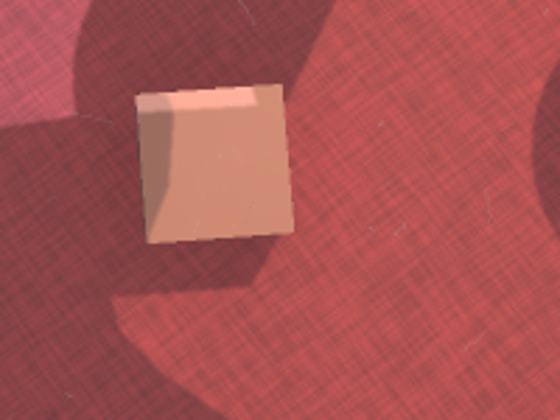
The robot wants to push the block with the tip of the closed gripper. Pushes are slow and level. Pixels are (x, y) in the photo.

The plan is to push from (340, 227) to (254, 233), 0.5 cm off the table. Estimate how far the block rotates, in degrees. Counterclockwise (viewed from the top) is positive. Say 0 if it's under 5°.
-28
